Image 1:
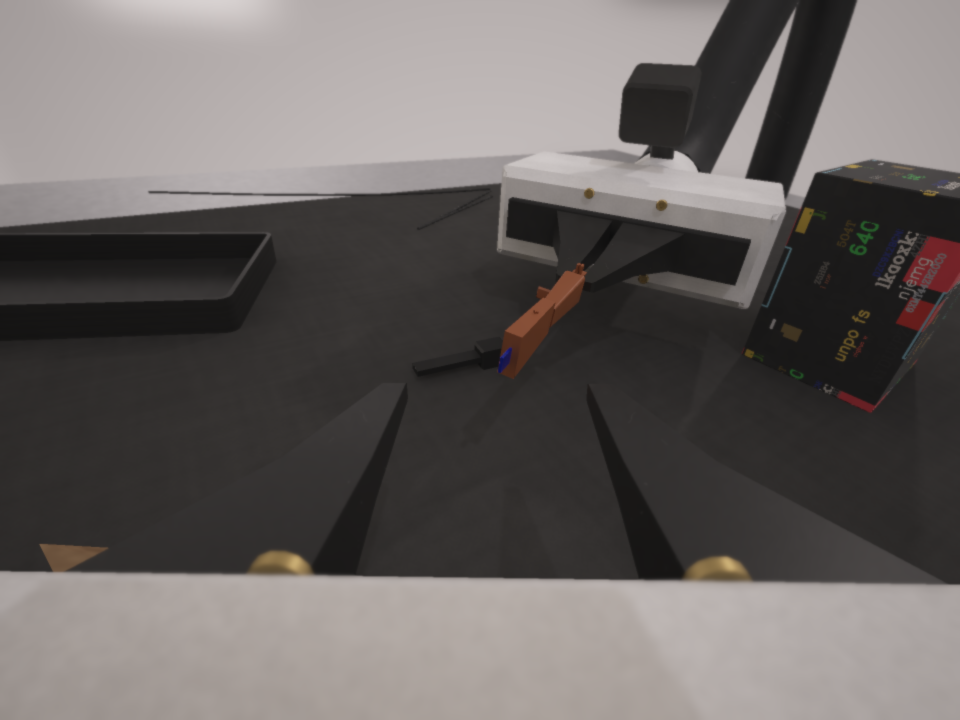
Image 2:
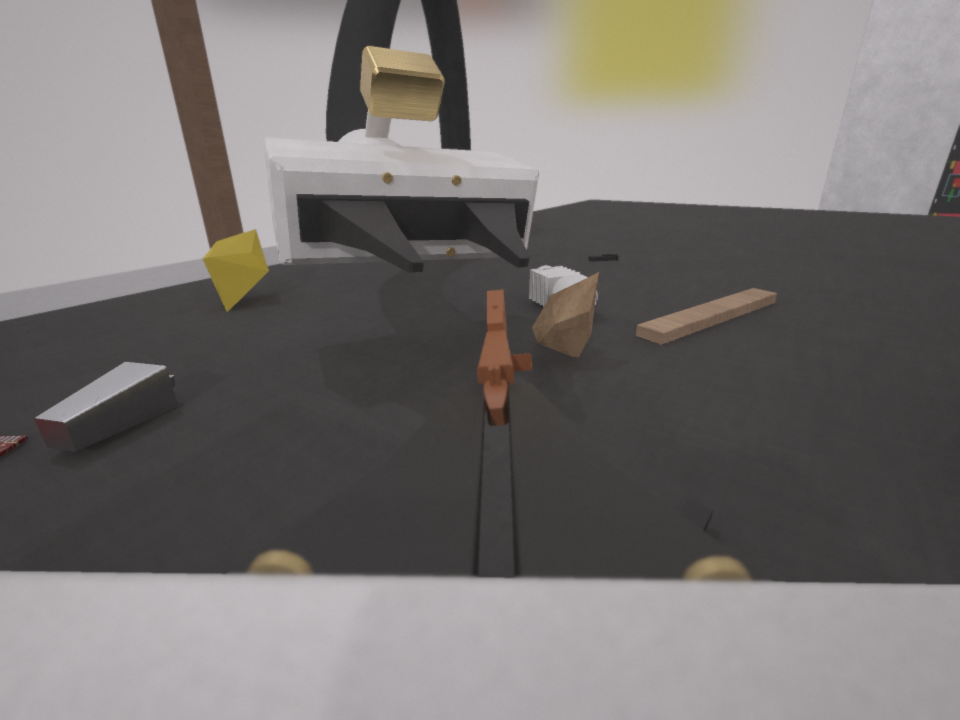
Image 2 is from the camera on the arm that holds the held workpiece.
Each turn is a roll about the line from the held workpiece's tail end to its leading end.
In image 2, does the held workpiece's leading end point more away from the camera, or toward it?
away
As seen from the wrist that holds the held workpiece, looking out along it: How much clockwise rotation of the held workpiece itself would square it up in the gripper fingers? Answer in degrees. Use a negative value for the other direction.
5
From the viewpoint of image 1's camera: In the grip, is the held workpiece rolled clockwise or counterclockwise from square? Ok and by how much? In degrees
clockwise, 5 deg
